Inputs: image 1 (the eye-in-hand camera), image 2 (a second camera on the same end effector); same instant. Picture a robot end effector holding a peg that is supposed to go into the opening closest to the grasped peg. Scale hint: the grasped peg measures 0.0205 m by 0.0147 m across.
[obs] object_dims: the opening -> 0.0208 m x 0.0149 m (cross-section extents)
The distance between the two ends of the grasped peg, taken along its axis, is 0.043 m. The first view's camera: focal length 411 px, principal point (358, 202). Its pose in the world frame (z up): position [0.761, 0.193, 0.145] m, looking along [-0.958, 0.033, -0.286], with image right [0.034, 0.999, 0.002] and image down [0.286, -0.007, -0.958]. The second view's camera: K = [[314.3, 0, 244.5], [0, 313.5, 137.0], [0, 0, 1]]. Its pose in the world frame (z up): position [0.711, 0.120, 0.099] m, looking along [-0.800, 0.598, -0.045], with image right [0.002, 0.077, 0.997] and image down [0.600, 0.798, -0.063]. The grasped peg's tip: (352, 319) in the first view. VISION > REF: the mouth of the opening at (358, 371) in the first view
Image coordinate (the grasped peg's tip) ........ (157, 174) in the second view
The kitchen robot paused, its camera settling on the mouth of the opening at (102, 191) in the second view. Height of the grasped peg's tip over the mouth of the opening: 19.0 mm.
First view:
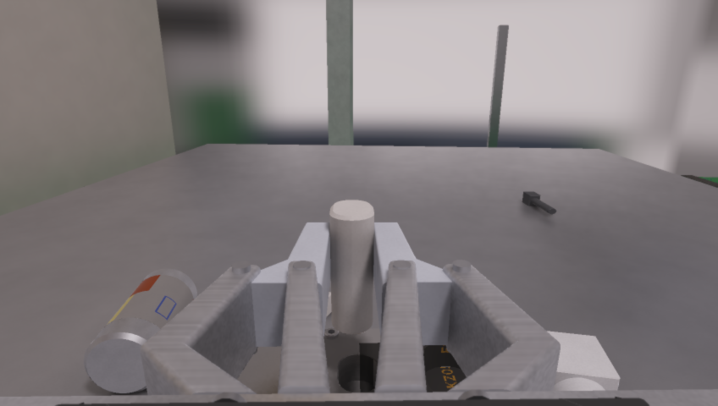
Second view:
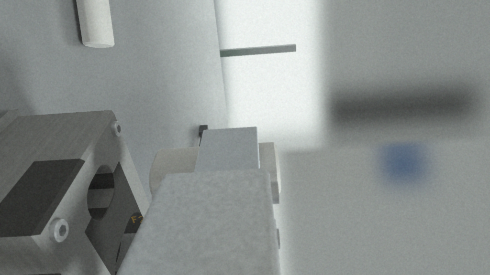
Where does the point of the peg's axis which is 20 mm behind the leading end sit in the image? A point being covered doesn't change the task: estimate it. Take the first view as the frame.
(352, 269)
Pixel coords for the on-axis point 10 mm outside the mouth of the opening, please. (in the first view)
(358, 348)
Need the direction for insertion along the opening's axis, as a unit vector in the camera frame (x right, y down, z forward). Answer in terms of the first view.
[0.00, 0.96, 0.29]
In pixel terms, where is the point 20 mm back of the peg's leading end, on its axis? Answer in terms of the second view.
(213, 171)
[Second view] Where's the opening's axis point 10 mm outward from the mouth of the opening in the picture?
(130, 189)
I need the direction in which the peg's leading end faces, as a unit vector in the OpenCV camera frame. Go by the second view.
[-1.00, 0.06, 0.04]
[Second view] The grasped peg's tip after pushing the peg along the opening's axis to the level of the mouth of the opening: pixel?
(104, 178)
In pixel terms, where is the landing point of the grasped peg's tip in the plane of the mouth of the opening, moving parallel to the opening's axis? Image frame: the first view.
(352, 363)
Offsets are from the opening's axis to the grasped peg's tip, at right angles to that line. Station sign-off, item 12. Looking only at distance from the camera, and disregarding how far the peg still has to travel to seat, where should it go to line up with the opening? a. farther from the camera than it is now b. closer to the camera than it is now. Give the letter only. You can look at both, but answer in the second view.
b
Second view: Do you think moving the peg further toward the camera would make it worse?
No
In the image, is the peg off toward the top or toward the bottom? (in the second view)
Top
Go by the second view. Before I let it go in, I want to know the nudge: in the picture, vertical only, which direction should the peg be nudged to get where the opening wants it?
Down
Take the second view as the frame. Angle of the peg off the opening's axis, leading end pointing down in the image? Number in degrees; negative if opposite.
0
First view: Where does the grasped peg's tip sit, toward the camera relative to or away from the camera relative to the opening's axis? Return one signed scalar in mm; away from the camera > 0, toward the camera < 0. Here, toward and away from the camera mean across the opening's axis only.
4.4
